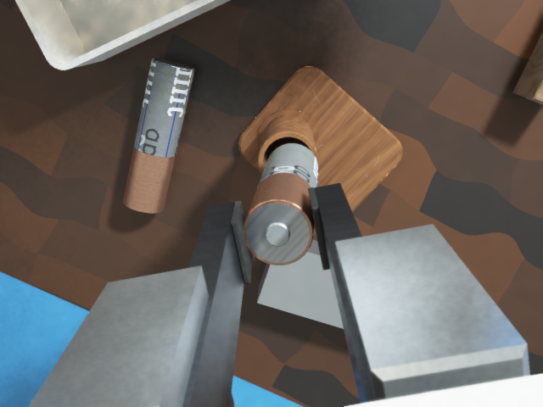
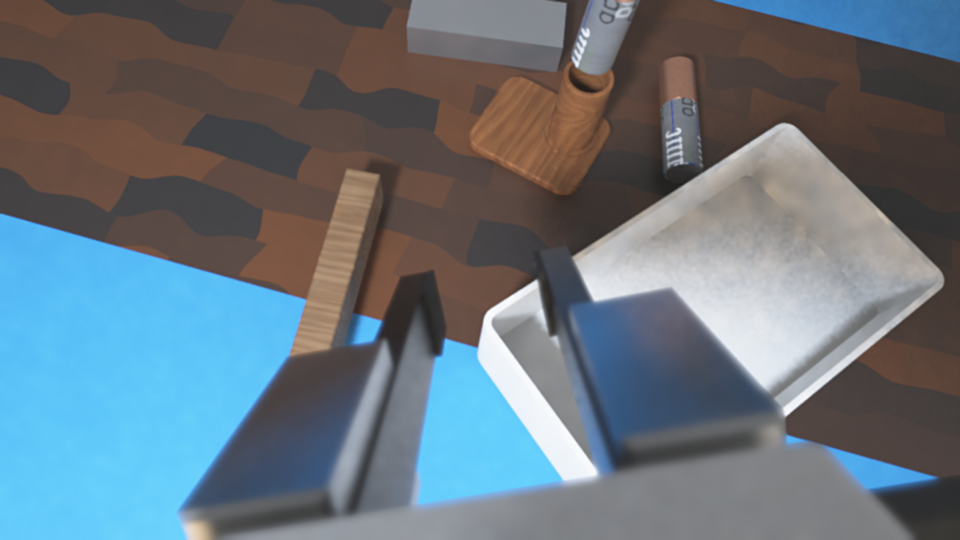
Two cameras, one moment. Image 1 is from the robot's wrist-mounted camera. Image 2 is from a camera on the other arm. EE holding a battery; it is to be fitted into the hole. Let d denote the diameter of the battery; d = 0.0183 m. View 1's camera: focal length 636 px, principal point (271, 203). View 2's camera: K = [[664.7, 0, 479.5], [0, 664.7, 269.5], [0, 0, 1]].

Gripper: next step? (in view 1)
Swing the battery's rear end 4 degrees to the right, pivoting on its tip. Move the battery 1.4 mm to the left. Then guide it straight in.

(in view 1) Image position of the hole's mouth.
(288, 161)

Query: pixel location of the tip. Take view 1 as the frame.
(292, 168)

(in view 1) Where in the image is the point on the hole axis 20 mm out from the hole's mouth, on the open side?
(288, 174)

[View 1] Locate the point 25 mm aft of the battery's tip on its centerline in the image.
(287, 188)

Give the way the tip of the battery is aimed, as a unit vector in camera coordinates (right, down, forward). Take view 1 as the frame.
[0.09, -0.31, 0.95]

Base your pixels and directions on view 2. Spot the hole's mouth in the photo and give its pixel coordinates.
(589, 76)

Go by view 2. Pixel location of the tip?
(592, 58)

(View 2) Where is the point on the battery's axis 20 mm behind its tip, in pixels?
(605, 22)

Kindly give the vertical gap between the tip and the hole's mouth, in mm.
11.8 mm

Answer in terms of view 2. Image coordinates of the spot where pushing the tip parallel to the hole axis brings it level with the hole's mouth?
(586, 77)

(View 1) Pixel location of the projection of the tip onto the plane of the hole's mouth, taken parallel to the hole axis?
(292, 160)

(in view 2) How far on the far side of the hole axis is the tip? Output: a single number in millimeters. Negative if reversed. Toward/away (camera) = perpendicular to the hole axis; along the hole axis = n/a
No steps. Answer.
-1.0

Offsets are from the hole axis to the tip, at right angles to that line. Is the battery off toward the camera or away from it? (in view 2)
toward
